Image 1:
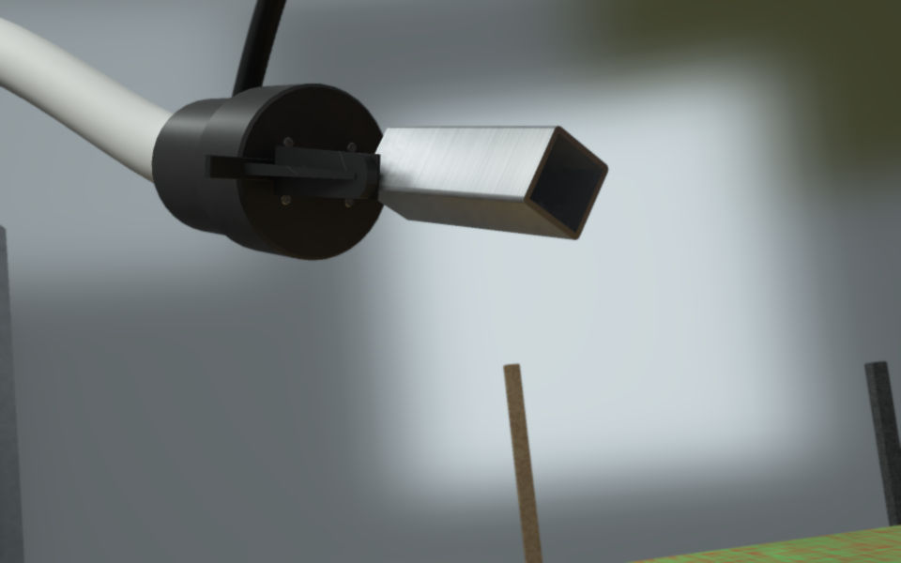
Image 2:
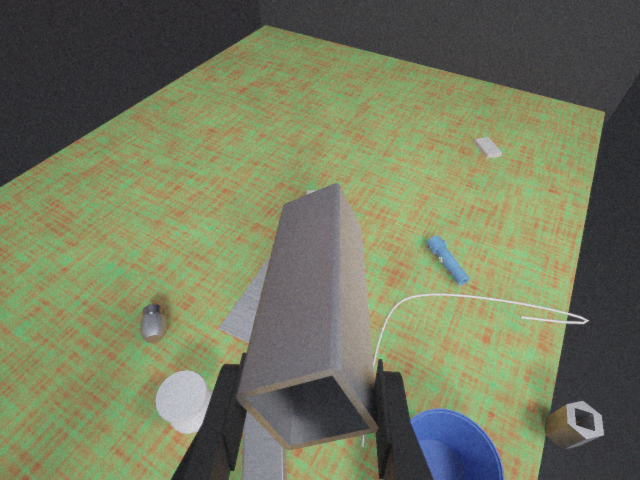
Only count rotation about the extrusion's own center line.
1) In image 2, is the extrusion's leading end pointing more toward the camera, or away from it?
Away

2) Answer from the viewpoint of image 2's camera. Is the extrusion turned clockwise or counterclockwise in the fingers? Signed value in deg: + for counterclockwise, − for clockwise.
26
